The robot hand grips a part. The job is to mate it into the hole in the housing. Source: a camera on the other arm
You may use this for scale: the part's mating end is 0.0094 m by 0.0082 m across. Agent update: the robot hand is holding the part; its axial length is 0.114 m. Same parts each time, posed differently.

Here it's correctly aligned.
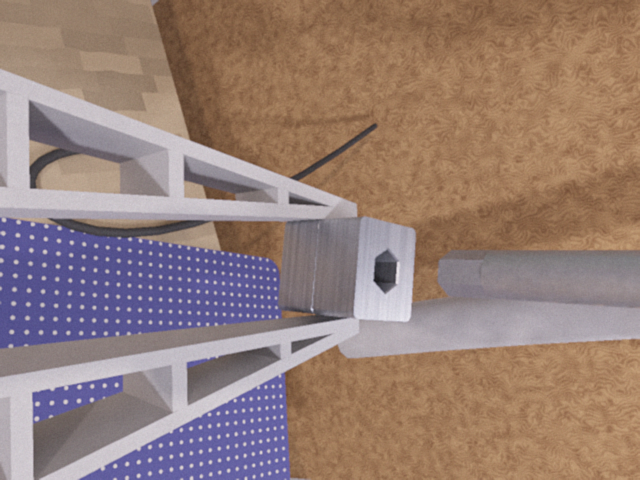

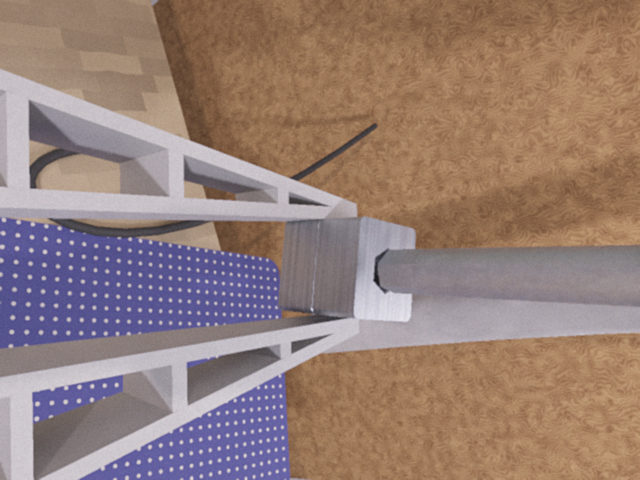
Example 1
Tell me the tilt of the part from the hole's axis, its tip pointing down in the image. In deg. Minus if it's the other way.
1
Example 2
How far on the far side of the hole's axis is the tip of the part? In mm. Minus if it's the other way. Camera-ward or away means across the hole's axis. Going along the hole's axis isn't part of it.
-4.7
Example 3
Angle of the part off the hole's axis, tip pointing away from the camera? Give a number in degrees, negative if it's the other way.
2
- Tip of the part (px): (389, 271)
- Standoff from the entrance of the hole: 4.3 mm

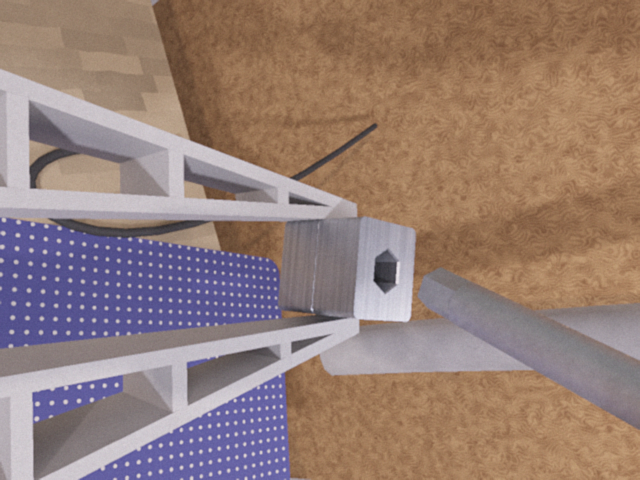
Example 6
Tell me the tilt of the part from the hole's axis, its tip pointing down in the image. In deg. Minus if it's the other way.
-18
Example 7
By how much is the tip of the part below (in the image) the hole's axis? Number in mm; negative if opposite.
3.0
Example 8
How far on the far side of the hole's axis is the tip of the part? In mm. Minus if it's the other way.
4.3
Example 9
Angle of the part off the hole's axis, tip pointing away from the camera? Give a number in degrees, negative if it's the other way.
12
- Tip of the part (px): (432, 286)
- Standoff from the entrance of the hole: 9.2 mm

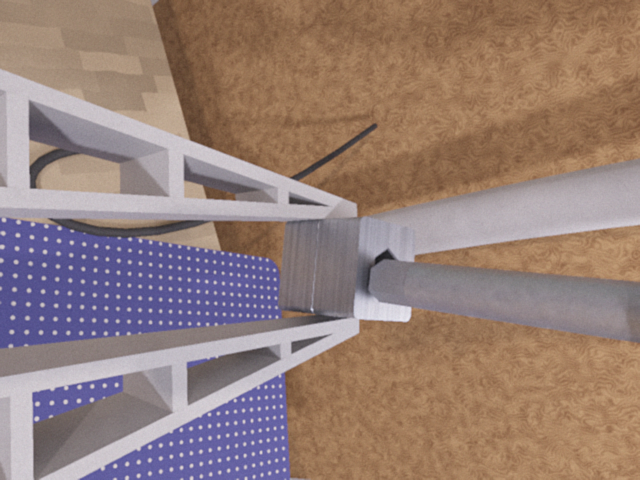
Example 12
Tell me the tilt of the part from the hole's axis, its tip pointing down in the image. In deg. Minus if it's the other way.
-3
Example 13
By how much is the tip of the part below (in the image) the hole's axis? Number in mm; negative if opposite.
2.1
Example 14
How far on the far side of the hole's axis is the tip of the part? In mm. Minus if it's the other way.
-3.3
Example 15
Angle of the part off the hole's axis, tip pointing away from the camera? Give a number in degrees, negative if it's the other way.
0
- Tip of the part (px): (379, 280)
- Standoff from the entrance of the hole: 0.7 mm

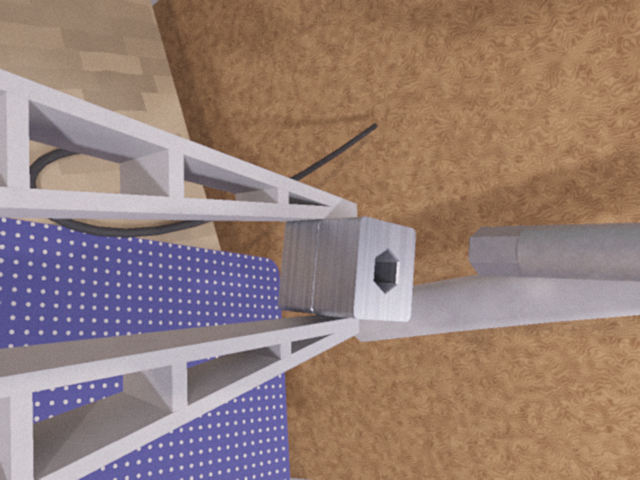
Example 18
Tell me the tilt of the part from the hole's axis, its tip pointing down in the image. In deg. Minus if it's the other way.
0
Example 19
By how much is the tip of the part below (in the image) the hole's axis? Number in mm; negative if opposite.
-4.4
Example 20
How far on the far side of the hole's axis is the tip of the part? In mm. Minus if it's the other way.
-2.2
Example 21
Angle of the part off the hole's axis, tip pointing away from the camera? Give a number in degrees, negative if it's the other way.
-1
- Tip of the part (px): (477, 251)
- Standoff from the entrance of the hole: 23.5 mm

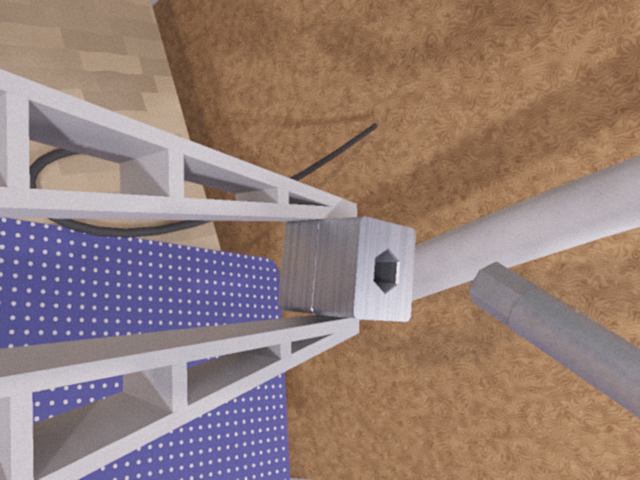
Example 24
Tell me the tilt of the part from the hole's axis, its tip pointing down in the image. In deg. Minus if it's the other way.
-29
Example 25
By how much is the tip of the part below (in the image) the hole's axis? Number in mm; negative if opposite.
1.3
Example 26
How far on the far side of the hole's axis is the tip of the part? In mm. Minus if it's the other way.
0.8
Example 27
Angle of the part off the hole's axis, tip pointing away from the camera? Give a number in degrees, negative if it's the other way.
1
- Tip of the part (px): (482, 280)
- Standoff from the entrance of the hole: 22.9 mm
